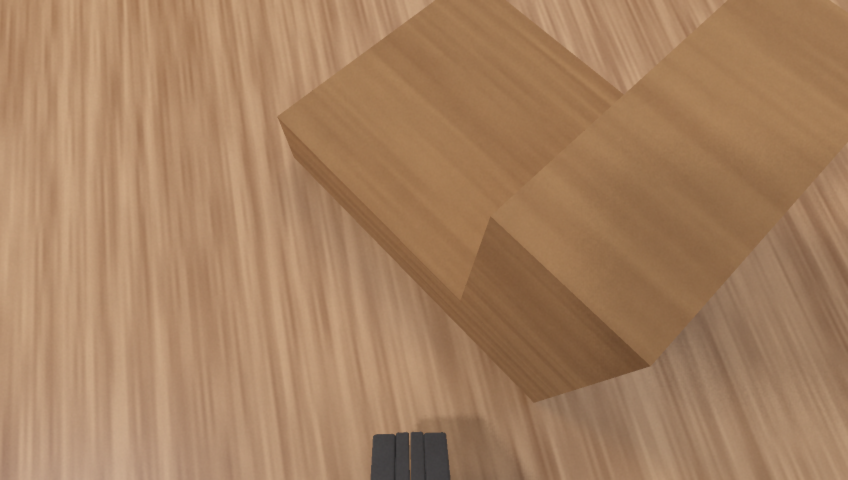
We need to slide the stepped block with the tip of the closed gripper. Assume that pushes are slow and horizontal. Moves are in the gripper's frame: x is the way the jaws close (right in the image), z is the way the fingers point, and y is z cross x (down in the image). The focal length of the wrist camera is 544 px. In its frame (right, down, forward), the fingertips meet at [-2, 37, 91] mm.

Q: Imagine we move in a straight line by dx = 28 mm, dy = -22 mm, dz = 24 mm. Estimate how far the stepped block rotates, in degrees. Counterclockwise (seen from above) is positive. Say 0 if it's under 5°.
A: 20
